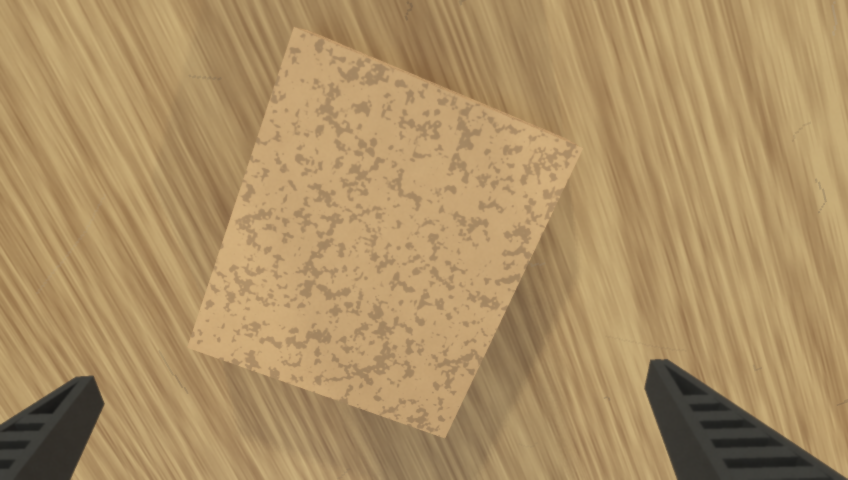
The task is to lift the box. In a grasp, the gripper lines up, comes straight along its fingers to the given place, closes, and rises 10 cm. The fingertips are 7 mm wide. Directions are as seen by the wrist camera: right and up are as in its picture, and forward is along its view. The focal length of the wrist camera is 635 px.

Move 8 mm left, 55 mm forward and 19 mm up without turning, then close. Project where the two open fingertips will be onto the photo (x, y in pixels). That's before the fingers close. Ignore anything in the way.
(173, 270) and (545, 259)

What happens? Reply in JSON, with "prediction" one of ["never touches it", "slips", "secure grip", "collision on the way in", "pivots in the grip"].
{"prediction": "secure grip"}
